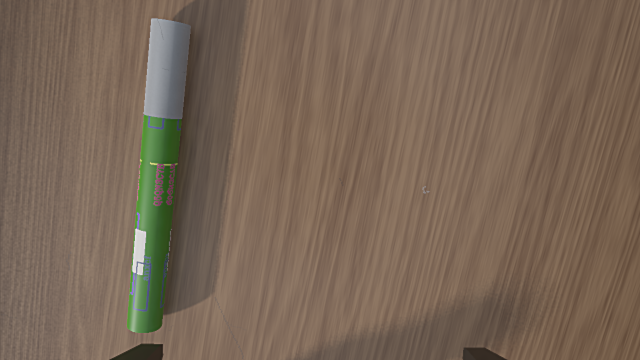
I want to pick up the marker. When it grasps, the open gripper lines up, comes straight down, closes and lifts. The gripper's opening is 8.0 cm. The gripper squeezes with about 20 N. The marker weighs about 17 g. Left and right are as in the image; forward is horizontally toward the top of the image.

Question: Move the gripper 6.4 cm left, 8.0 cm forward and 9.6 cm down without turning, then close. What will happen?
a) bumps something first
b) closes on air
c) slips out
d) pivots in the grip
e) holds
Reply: e

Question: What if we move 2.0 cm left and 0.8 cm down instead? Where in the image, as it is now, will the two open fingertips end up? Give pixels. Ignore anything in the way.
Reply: (99, 335) and (383, 338)

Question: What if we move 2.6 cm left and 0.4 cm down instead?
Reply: (73, 342) and (365, 345)
